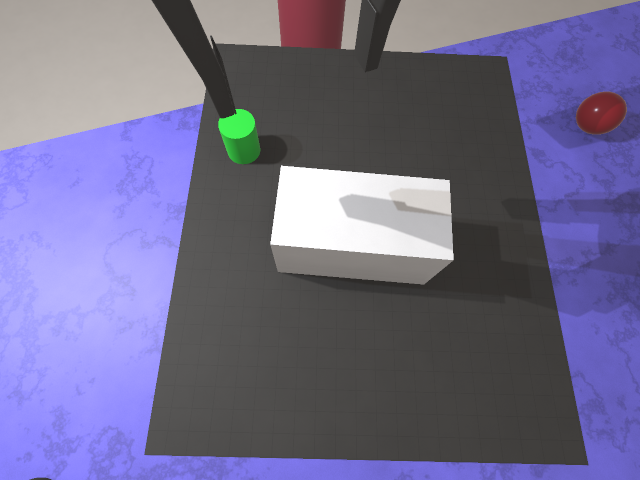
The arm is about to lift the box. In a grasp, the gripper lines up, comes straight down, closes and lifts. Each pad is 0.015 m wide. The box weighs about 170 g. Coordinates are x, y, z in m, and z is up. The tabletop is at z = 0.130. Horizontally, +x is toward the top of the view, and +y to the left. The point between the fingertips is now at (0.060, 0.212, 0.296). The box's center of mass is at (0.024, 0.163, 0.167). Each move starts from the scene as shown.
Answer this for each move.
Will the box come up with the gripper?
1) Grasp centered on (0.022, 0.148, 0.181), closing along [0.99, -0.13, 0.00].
Yes
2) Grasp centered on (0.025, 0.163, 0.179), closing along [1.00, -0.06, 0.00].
Yes
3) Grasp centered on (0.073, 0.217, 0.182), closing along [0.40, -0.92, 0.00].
No
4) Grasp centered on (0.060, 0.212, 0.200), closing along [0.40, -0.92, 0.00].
No
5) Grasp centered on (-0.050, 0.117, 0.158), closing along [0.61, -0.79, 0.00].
No
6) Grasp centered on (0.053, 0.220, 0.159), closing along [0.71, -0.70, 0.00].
No
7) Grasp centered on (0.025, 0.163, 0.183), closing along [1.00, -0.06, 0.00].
Yes
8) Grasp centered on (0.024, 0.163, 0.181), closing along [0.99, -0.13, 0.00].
Yes
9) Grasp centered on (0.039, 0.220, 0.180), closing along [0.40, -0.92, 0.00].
No
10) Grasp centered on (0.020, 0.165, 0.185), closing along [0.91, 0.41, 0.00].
No
